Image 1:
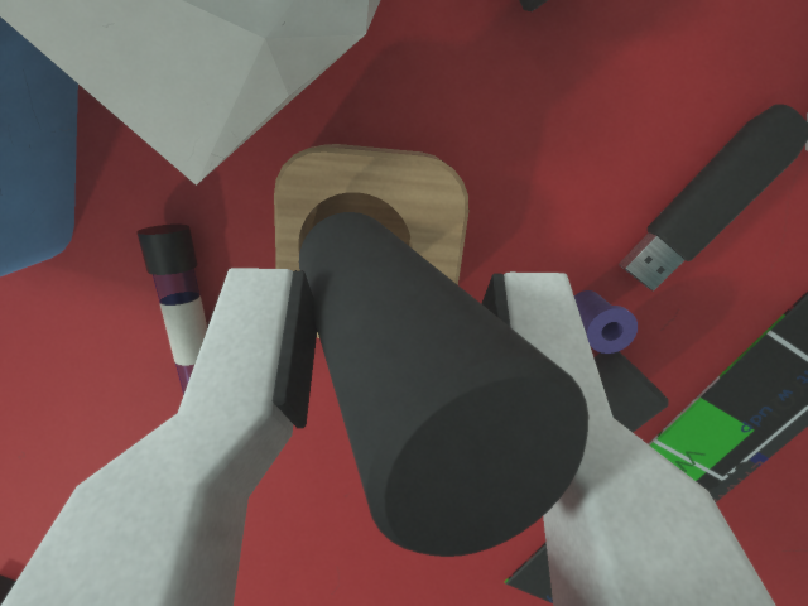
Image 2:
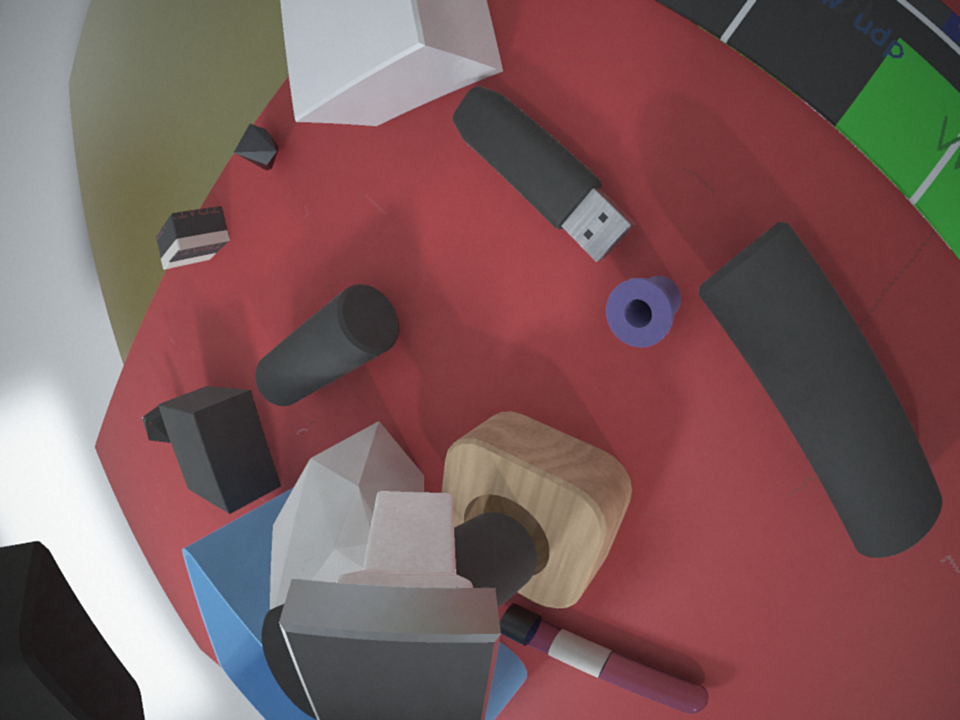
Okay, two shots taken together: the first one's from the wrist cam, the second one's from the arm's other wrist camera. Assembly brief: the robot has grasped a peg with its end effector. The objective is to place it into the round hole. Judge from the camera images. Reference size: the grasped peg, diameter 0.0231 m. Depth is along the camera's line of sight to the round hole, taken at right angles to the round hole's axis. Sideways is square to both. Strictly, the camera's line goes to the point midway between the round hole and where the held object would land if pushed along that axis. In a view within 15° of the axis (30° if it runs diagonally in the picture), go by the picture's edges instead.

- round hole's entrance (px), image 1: [355, 250]
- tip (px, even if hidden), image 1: [348, 259]
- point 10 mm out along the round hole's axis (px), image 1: [351, 262]
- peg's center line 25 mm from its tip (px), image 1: [374, 298]
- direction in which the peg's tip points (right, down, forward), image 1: [-0.31, -0.37, 0.87]
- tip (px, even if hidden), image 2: [500, 551]
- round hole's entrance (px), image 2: [504, 537]
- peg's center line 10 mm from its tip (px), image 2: [481, 563]
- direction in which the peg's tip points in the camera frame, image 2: [0.51, 0.00, 0.86]
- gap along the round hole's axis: 4.1 mm
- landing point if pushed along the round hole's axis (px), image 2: [508, 542]
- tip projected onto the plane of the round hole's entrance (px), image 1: [350, 255]

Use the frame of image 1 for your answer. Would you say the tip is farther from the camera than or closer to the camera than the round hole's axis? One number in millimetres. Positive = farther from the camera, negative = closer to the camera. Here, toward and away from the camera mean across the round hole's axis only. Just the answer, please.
1.6

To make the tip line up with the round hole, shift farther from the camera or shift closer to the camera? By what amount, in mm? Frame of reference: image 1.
1.6 mm closer

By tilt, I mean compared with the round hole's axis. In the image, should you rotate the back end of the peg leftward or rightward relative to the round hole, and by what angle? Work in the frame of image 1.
Leftward, 16°

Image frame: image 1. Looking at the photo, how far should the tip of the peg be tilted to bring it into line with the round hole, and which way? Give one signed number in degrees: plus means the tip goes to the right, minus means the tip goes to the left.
16°

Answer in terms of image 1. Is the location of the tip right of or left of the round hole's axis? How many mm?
0.8 mm left

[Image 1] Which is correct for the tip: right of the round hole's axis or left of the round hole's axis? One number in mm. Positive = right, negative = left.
-0.8
